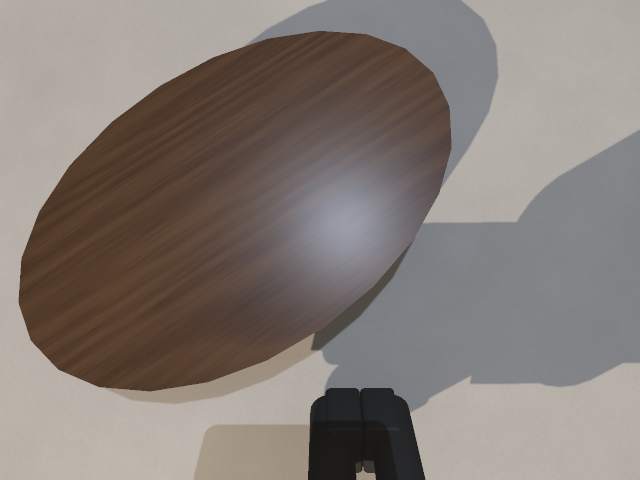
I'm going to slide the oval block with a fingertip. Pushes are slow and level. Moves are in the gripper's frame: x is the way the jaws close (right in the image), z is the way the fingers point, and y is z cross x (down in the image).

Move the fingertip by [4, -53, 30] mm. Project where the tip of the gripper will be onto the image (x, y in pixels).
[369, 210]

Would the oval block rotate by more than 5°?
Yes

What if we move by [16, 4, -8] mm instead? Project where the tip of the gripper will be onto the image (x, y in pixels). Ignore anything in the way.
[416, 438]
